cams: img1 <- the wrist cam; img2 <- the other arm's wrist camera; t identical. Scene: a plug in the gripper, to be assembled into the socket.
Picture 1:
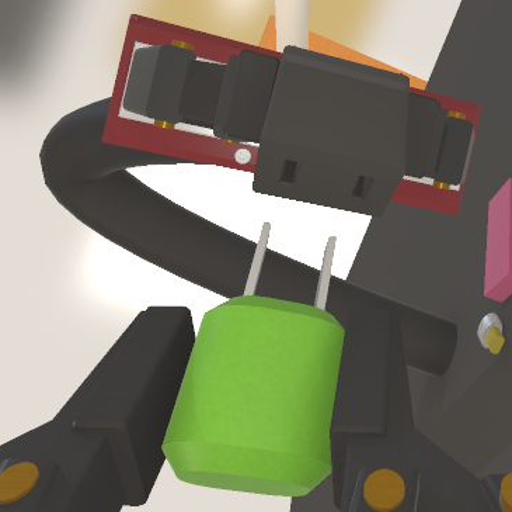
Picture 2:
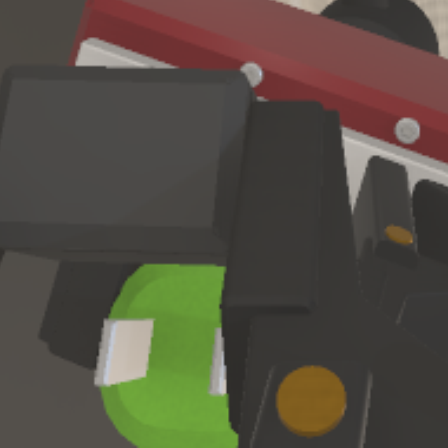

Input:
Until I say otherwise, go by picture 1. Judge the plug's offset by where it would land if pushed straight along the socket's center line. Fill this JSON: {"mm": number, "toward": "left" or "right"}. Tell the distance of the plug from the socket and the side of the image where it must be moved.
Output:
{"mm": 3.2, "toward": "right"}
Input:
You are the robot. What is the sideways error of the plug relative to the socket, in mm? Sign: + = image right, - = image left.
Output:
-3.2 mm
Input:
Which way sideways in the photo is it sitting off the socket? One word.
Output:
left
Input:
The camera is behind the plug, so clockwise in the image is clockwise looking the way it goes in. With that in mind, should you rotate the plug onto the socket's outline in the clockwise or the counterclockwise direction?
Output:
Rotate it in the clockwise direction.
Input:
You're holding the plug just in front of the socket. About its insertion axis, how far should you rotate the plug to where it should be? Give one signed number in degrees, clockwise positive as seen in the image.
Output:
+2°
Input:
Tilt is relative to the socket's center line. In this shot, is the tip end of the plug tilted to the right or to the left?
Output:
It's tilted to the right.
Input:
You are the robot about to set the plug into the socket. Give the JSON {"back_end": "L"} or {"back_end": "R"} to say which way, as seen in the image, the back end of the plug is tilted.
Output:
{"back_end": "L"}
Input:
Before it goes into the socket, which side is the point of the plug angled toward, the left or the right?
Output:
It's angled toward the right.
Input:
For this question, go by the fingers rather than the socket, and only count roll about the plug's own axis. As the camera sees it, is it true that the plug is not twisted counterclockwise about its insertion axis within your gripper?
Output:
Yes
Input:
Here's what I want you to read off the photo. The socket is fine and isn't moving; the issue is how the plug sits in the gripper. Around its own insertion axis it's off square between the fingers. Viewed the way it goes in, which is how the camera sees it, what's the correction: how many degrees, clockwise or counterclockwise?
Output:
15 degrees counterclockwise
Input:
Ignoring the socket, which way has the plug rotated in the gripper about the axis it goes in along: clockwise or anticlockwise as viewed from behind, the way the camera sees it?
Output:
clockwise
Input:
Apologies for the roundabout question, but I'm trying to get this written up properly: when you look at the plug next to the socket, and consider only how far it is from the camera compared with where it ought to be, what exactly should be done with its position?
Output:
Move it closer to the camera
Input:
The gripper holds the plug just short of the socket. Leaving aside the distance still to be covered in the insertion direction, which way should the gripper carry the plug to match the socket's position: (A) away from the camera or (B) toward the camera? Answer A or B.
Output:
B
